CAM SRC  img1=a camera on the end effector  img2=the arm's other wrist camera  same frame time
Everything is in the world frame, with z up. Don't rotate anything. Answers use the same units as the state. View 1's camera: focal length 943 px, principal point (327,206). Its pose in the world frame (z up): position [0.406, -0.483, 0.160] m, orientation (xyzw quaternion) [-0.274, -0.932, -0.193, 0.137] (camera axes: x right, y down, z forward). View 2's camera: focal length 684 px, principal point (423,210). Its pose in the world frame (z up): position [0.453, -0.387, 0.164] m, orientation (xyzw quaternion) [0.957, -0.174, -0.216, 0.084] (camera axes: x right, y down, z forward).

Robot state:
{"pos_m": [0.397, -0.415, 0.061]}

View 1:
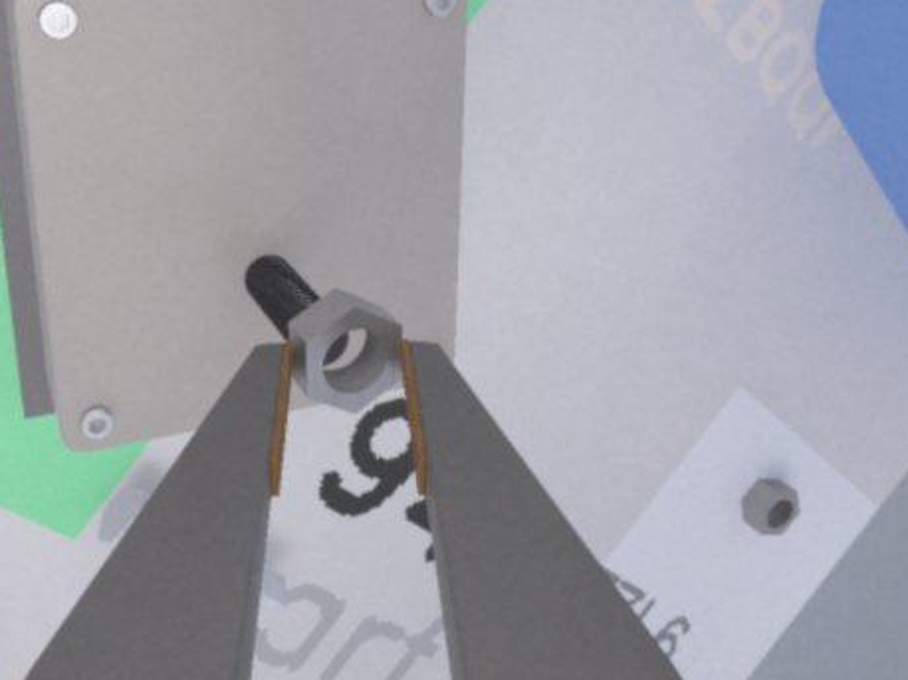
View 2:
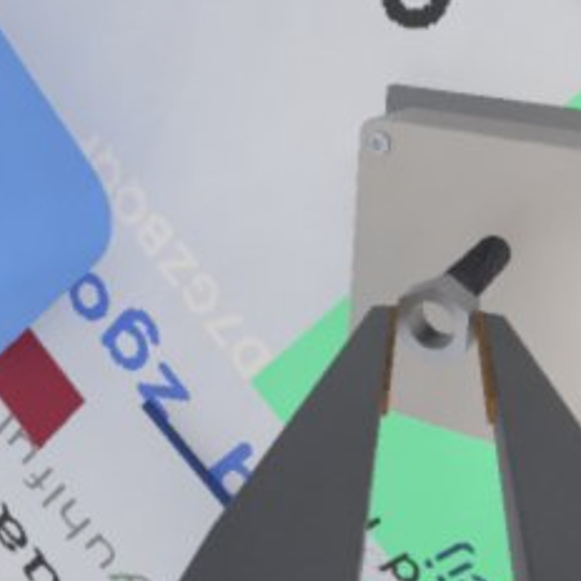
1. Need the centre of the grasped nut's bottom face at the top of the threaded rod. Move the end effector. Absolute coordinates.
[0.398, -0.413, 0.057]
